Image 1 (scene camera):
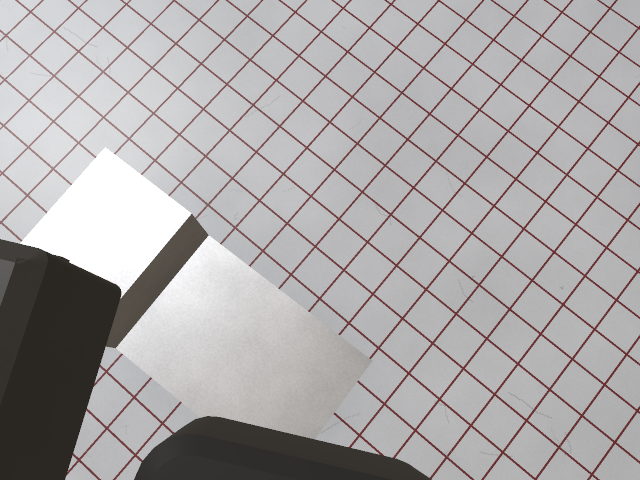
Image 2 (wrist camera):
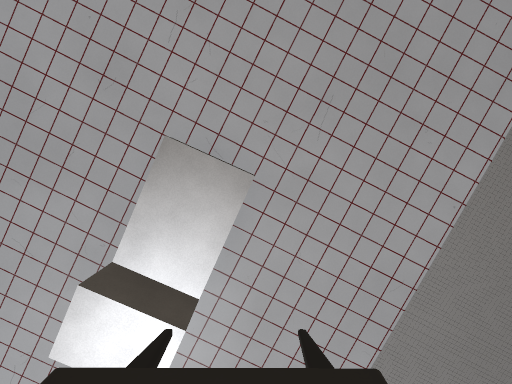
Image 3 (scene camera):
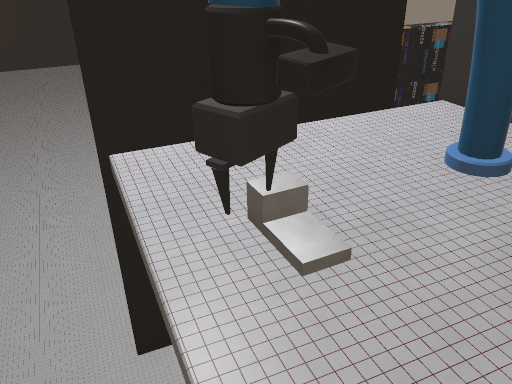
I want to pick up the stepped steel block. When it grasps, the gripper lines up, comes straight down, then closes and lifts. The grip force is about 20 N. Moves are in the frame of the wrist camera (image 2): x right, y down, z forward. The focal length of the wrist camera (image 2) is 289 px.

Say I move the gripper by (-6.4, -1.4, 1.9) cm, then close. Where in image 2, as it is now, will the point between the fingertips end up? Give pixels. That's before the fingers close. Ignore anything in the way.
(121, 289)

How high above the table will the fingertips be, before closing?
3.4 cm

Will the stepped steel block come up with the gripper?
No.

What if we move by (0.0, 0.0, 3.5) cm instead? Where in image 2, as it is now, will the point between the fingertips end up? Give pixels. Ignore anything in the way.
(239, 304)

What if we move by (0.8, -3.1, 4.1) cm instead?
(253, 251)

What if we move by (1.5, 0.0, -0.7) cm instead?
(267, 340)

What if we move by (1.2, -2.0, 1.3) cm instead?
(260, 281)

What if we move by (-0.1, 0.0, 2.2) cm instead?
(236, 313)

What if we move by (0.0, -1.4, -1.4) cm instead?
(232, 315)
